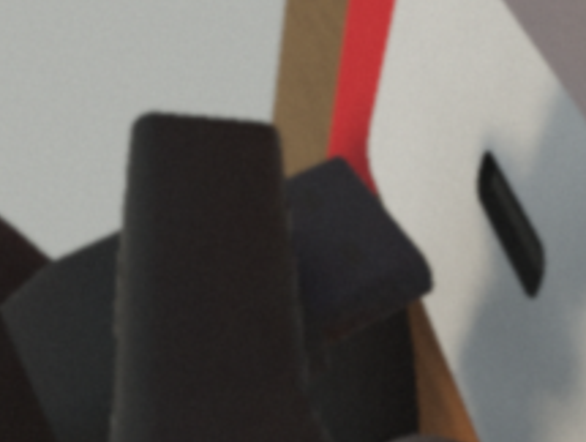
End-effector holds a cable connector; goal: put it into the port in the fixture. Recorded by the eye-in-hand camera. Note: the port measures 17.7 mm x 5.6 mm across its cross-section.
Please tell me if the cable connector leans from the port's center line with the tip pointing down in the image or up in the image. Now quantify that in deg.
up, 25 degrees
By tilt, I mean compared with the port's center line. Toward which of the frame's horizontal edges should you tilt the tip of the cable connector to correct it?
Toward the bottom edge
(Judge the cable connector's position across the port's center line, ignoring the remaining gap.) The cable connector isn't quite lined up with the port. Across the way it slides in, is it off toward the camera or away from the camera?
away
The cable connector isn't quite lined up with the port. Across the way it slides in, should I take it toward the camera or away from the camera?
toward
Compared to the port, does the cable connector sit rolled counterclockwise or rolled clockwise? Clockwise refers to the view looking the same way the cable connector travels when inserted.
clockwise
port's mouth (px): [508, 220]
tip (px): [384, 220]
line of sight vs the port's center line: 68 degrees
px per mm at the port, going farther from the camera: 4.4
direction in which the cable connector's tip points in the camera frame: [0.90, -0.41, 0.16]
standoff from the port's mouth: 10.0 mm
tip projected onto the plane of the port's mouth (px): [491, 221]
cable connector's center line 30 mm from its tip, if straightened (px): [47, 214]
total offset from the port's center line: 4.0 mm
